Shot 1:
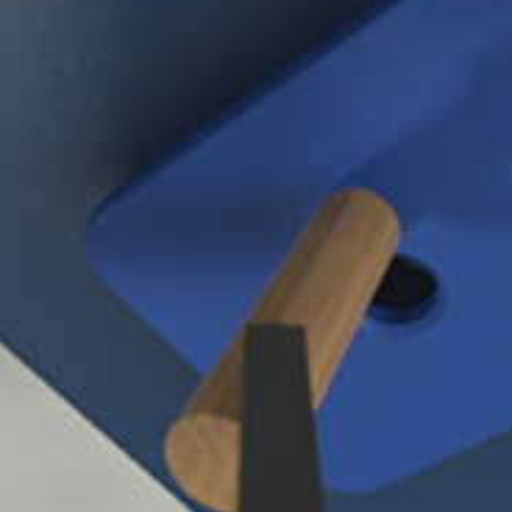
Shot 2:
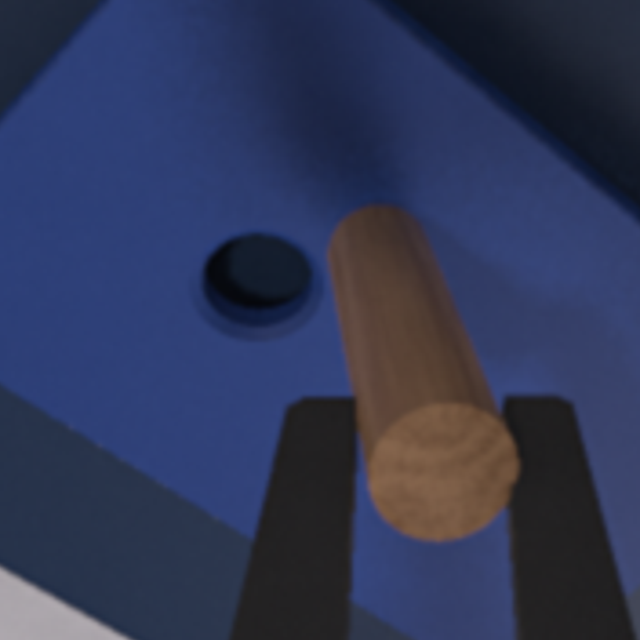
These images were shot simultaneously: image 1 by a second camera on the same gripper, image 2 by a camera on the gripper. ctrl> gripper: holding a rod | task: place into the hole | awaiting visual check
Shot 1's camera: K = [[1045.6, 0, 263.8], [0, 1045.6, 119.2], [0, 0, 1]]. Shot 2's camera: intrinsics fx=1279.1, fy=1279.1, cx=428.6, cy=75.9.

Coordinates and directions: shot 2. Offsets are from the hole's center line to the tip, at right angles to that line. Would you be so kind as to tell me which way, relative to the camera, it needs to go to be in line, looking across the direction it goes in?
Away from the camera
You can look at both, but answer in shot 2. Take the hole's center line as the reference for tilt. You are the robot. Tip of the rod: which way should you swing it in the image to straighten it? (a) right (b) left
a
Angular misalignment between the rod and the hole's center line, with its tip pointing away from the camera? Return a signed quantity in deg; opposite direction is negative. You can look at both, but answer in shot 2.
12
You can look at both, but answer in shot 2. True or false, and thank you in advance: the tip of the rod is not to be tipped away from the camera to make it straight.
True
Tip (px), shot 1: (357, 226)
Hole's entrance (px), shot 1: (392, 296)
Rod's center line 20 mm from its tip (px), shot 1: (302, 321)
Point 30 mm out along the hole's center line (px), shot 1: (378, 487)
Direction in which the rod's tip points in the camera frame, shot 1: [0.35, -0.38, 0.86]
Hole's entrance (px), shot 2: (256, 286)
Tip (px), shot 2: (378, 253)
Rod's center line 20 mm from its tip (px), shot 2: (403, 338)
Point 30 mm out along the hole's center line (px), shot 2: (236, 499)
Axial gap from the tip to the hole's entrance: 0.39 cm
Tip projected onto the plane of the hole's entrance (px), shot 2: (377, 232)
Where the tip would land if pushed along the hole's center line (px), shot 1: (359, 207)
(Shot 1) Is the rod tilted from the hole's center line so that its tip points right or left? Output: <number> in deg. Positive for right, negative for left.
12
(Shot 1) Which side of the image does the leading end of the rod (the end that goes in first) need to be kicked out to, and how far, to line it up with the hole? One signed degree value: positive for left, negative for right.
12°
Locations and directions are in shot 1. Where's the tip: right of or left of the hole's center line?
Left
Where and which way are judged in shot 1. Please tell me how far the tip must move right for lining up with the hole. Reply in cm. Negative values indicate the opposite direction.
0.50
